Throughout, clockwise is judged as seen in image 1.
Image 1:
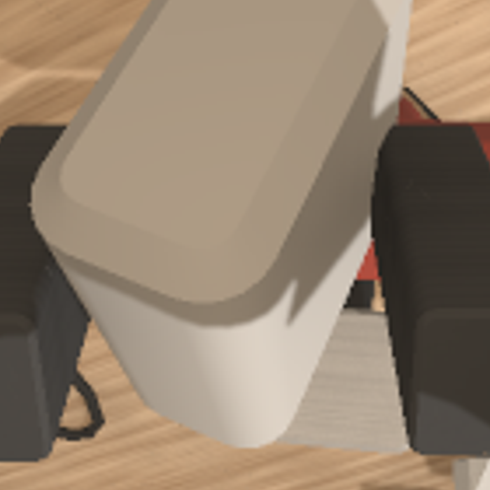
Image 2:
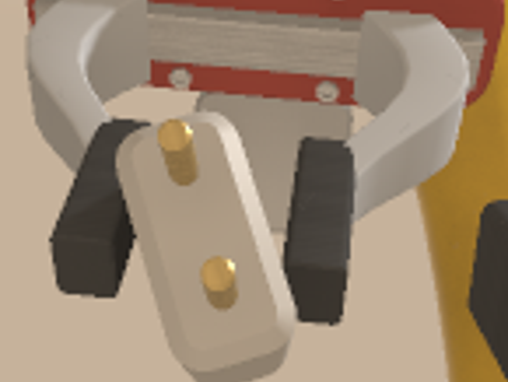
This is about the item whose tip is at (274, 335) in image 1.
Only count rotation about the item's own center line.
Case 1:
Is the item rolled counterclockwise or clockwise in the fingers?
Clockwise
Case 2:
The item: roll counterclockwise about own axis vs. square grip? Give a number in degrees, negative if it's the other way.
-25
